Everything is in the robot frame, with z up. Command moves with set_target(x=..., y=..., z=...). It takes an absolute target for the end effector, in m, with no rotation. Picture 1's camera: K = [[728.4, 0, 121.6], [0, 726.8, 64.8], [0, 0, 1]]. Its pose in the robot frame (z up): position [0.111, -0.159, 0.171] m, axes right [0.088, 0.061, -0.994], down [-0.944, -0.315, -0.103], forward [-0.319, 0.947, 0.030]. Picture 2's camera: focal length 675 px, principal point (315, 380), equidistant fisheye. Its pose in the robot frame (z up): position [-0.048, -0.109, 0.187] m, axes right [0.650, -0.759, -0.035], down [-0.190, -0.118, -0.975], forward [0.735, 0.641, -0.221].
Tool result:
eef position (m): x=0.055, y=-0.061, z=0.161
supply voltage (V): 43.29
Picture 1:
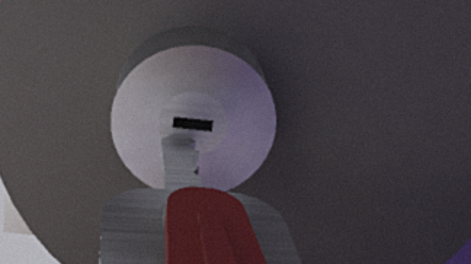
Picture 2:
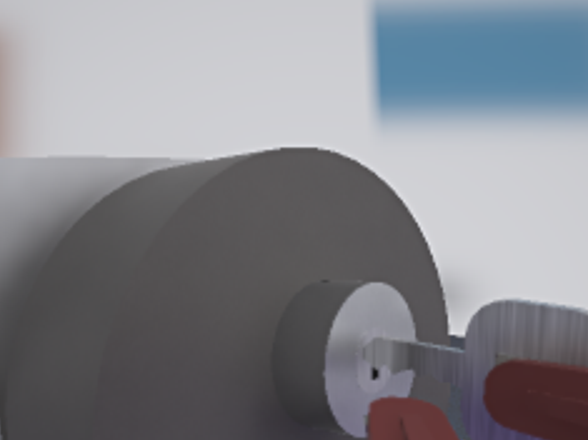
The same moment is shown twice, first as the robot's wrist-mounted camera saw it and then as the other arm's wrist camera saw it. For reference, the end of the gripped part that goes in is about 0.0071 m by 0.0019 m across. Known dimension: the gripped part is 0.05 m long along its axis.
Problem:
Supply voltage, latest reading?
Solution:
43.29 V
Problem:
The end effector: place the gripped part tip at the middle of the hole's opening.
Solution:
set_target(x=0.058, y=-0.061, z=0.159)
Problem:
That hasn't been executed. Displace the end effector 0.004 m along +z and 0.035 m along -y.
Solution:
set_target(x=0.055, y=-0.096, z=0.165)
